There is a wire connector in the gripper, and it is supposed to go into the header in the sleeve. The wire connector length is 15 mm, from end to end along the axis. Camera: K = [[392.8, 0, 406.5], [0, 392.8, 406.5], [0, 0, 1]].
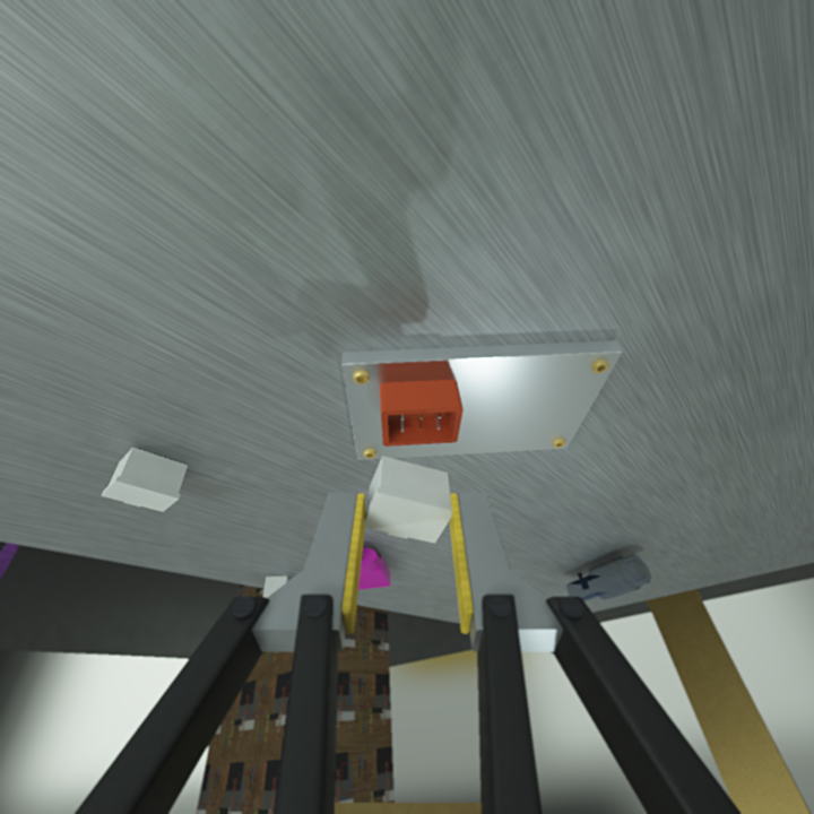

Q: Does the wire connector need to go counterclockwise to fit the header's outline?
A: Yes
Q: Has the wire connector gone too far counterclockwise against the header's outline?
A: No
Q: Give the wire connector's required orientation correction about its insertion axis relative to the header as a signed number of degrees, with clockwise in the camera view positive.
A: -19°
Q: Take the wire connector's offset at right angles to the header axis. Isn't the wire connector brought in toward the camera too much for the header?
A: No
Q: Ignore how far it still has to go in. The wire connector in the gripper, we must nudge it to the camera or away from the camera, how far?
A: To the camera, 7 mm.
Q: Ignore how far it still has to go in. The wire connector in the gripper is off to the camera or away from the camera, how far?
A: Away from the camera, 7 mm.
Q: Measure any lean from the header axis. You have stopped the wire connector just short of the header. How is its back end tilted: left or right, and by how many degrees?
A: Left, 3°
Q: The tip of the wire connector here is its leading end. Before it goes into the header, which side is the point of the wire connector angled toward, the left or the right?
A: It's angled toward the right.
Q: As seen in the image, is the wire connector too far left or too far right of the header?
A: Too far left
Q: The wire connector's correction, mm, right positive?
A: 6 mm
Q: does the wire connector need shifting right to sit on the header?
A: yes
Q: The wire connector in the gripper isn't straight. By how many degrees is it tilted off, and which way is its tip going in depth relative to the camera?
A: 16°, tip away from the camera
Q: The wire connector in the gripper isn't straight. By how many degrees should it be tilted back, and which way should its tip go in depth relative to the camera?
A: 16°, tip toward the camera
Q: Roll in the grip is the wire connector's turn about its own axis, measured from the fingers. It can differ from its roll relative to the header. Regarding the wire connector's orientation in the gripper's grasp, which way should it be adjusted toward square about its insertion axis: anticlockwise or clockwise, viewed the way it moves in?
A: Anticlockwise
